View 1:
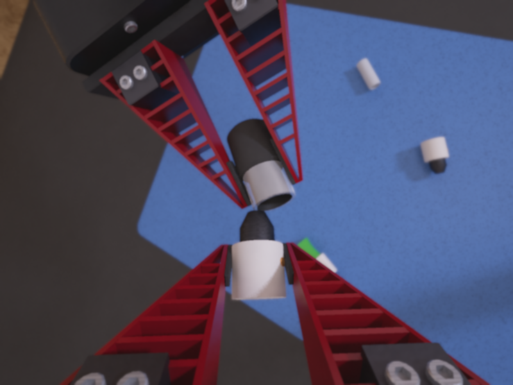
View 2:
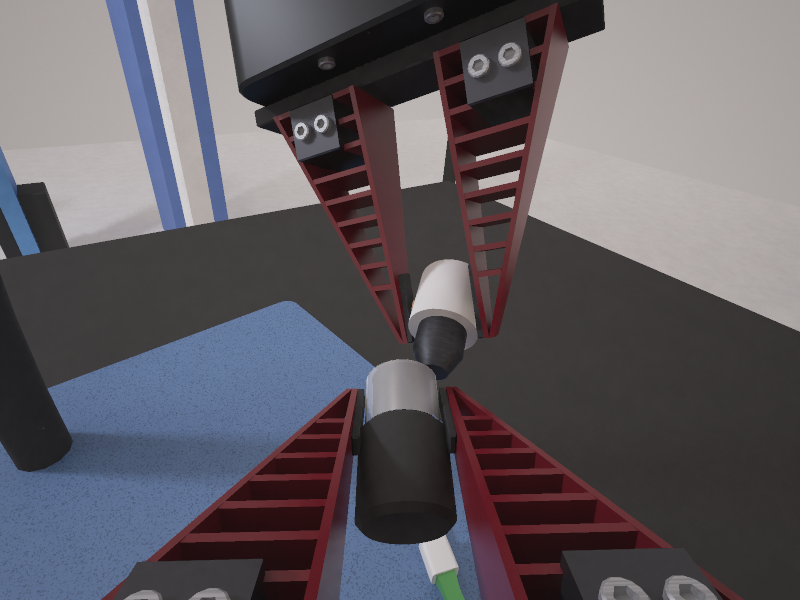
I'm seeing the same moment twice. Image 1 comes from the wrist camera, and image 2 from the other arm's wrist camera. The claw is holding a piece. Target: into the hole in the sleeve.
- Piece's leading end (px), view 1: (256, 213)
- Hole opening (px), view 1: (274, 202)
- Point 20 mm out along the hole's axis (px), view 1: (290, 243)
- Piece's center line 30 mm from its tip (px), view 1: (258, 280)
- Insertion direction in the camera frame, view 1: [-0.31, -0.88, 0.37]
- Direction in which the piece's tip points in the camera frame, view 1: [-0.03, -0.92, 0.39]
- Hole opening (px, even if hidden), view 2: (401, 380)
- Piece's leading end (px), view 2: (433, 372)
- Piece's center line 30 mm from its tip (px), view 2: (449, 297)
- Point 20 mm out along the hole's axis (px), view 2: (399, 330)
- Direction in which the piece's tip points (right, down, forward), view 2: [-0.24, 0.75, -0.62]
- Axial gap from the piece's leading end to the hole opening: 1 mm
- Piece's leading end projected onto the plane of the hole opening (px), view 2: (433, 376)
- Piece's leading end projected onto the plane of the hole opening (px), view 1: (255, 210)

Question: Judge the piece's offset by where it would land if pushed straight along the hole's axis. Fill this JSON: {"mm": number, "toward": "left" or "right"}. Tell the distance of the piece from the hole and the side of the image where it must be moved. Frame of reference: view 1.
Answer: {"mm": 10, "toward": "right"}

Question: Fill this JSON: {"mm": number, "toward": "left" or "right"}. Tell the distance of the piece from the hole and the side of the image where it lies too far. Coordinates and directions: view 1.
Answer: {"mm": 10, "toward": "left"}

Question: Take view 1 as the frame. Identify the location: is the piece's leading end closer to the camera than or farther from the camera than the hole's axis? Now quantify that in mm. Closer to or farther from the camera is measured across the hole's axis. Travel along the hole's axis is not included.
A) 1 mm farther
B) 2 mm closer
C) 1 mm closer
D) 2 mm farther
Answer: A

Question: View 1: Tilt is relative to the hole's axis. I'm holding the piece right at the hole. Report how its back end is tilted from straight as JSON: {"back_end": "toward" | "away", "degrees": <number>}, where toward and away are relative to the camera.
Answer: {"back_end": "toward", "degrees": 3}

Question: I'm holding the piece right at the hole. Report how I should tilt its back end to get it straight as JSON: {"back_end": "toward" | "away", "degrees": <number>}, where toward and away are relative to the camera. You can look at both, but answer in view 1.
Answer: {"back_end": "away", "degrees": 3}

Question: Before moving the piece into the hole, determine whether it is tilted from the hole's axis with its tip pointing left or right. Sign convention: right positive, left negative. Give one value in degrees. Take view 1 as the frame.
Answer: 16

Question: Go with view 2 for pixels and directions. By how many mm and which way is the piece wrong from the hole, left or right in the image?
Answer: 10 mm right

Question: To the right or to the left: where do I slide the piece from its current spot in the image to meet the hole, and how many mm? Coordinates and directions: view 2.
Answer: To the left, 10 mm
